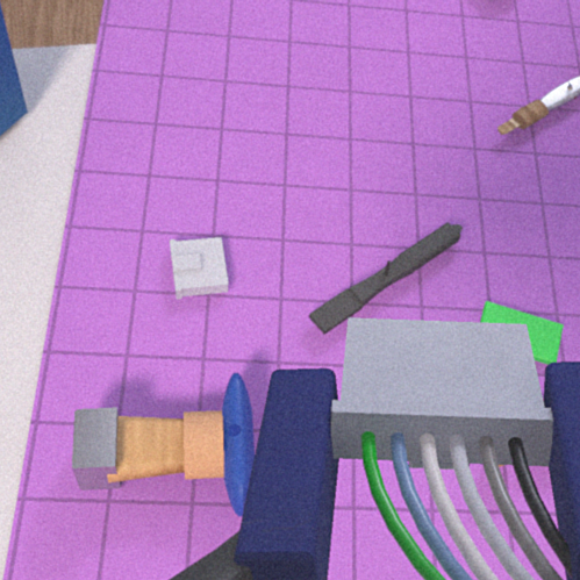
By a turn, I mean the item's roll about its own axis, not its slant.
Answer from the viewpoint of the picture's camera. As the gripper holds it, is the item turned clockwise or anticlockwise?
Clockwise

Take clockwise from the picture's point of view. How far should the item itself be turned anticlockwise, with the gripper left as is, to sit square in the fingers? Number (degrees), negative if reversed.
5

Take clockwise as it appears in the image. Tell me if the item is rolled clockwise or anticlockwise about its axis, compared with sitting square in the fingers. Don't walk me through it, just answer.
Clockwise

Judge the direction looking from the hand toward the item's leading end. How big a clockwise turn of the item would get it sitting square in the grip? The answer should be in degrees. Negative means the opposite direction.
-5
